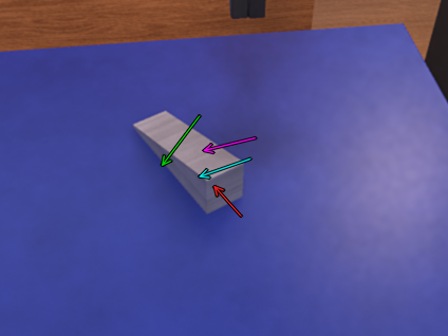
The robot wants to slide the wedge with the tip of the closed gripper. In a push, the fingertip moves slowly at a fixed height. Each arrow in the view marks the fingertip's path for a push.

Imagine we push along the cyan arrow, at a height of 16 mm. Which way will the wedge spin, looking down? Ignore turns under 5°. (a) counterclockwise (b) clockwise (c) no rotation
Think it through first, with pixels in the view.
The push goes from (250, 158) to (200, 176).
In the view, it goes mostly left.
The center of mass is at (195, 161). Projected to the push's height, it's at (195, 156).
The push's line passes below the center of mass.
Pushing left, below the center of mass, turns it clockwise.
Answer: b
